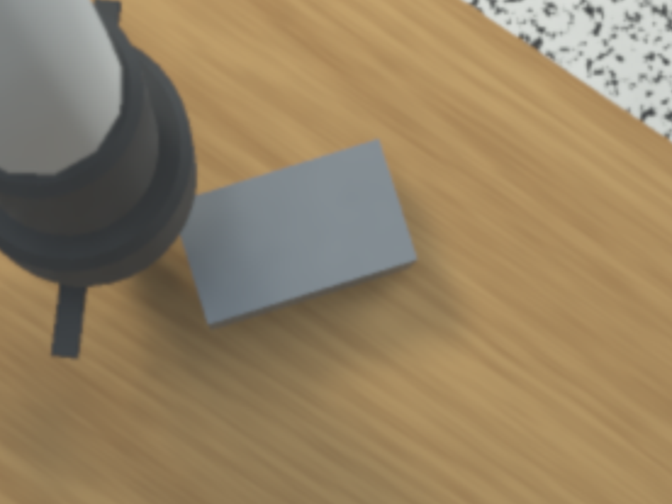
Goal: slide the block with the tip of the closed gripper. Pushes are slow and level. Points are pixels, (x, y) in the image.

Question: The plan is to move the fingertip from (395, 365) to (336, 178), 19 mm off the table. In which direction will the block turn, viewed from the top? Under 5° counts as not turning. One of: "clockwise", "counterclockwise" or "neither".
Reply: counterclockwise
